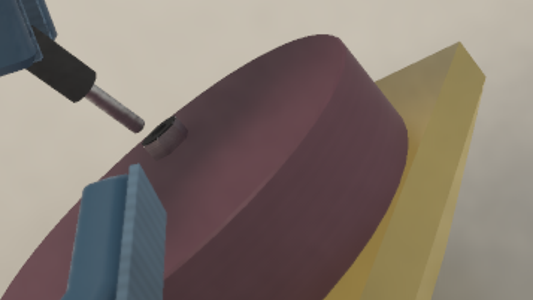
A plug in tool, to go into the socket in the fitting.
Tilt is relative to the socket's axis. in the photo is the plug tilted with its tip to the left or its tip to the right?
right
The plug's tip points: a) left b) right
b
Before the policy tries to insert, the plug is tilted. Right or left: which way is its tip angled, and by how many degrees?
Right, 11 degrees
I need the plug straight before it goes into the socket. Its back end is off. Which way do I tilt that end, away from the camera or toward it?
Away from the camera.
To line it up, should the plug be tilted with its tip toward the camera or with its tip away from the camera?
Tilt it 18° with its tip toward the camera.
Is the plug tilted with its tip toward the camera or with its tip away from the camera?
It's tilted 18° with its tip away from the camera.
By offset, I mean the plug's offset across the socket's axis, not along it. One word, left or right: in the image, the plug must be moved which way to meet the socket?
right
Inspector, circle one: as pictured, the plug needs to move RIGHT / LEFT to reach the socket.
Right
